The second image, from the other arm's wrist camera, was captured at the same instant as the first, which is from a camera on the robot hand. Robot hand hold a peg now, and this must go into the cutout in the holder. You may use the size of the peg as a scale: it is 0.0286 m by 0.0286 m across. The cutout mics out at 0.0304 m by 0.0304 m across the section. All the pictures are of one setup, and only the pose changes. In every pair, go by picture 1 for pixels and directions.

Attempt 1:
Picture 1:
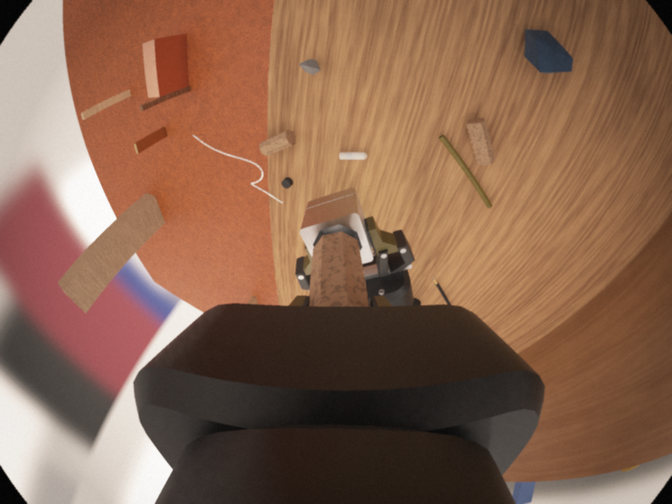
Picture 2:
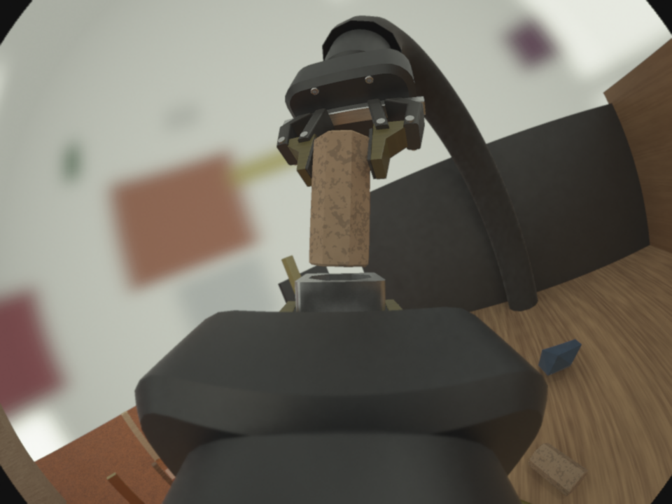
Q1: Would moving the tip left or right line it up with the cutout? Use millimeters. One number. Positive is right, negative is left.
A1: +0.2
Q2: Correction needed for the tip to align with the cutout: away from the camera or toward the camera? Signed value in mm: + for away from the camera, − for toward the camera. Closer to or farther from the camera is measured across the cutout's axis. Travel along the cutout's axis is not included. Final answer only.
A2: 0.0
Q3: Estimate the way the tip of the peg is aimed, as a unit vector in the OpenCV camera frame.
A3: [-0.03, -0.59, 0.80]

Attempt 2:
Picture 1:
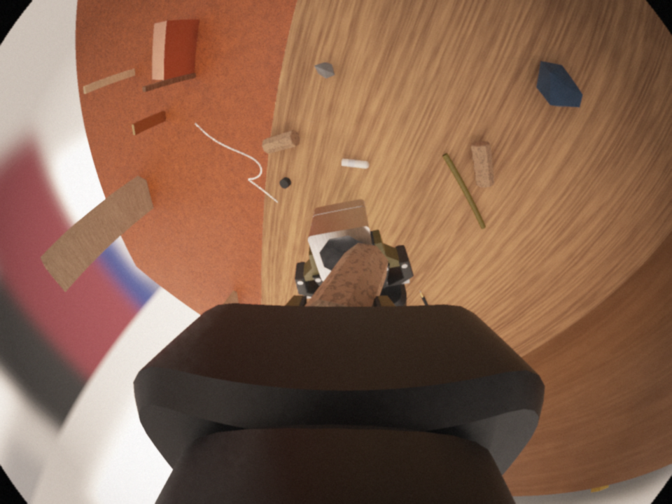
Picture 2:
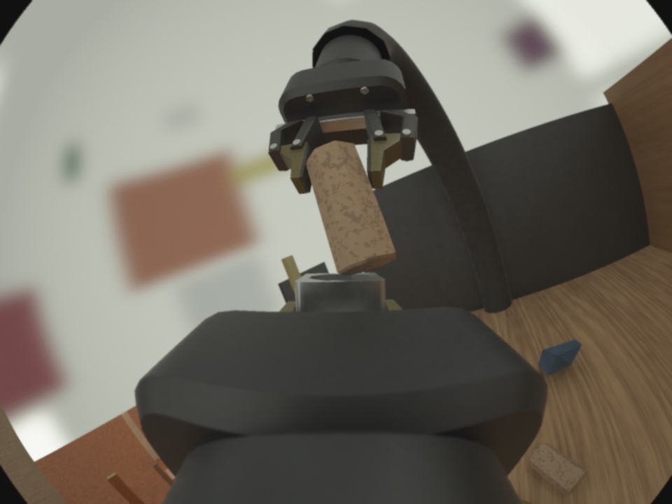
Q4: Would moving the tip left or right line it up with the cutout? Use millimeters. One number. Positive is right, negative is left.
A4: -14.3
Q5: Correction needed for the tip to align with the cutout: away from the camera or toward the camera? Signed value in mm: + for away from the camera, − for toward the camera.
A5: -3.3
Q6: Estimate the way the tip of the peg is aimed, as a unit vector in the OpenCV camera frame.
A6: [0.32, -0.41, 0.85]

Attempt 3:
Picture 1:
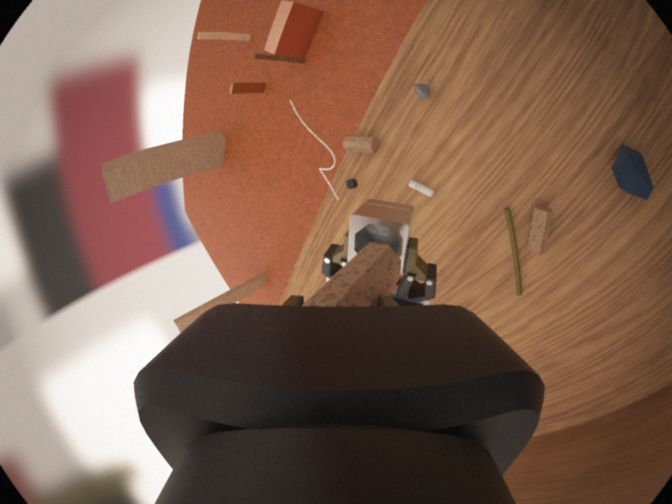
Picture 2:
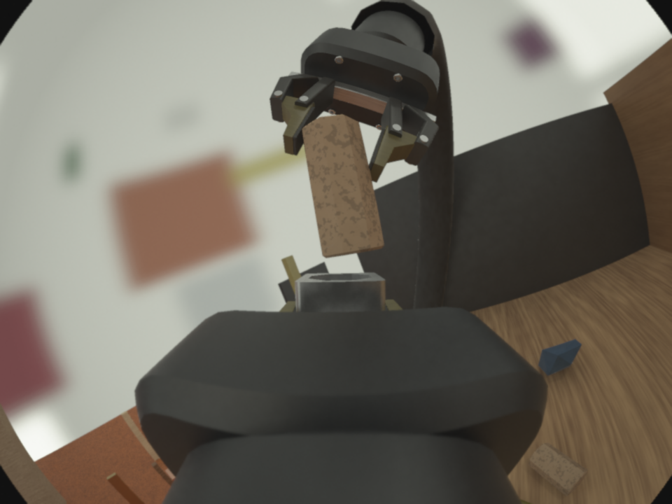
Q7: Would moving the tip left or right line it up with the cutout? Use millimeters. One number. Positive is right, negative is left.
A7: -7.5
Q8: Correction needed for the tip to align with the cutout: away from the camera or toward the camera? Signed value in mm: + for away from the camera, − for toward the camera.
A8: -3.3
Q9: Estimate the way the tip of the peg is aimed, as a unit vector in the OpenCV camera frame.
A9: [0.50, -0.42, 0.76]

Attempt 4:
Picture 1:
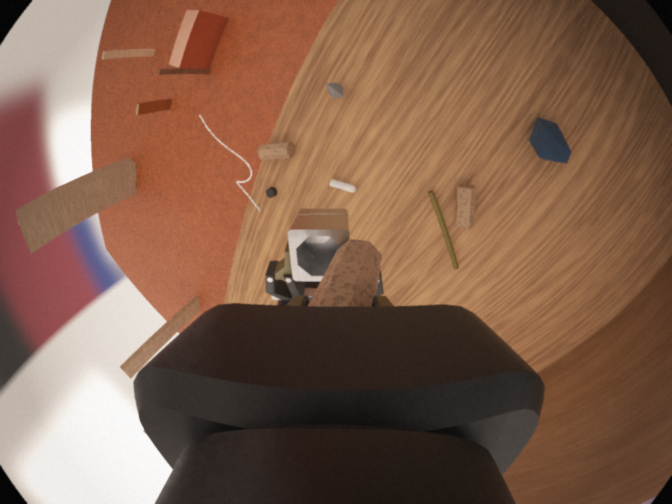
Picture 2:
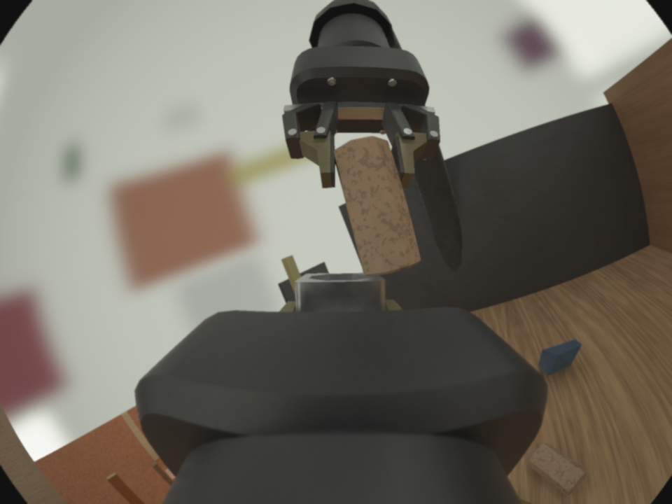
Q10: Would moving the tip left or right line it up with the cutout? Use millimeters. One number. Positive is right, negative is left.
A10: -26.2
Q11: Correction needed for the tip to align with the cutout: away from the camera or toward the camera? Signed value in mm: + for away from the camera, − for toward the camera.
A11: +1.1
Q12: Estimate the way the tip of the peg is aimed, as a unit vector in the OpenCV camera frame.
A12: [0.24, -0.48, 0.85]

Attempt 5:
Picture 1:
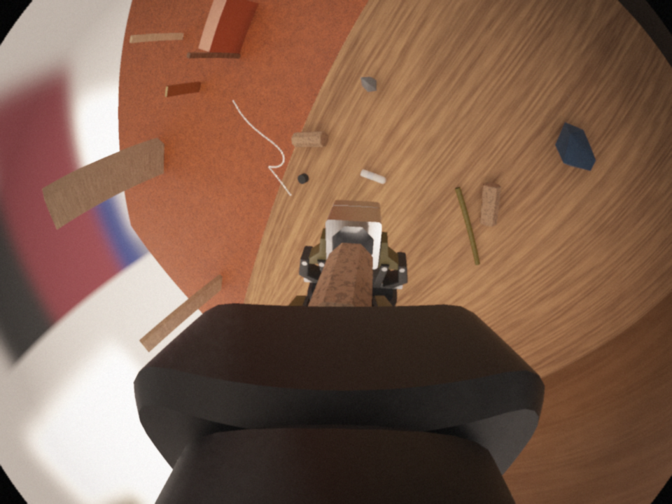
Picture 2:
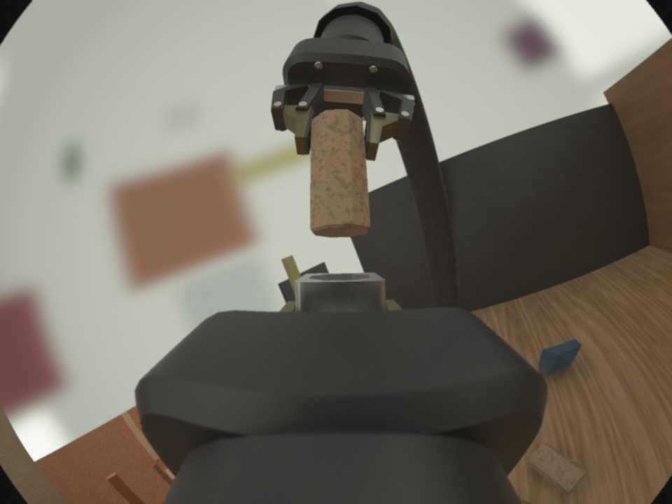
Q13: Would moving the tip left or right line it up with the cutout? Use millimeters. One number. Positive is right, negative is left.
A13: -0.5
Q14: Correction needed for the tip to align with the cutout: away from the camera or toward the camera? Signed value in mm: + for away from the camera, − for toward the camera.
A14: -0.4
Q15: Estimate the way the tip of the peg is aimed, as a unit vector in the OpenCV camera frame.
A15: [0.13, -0.42, 0.90]
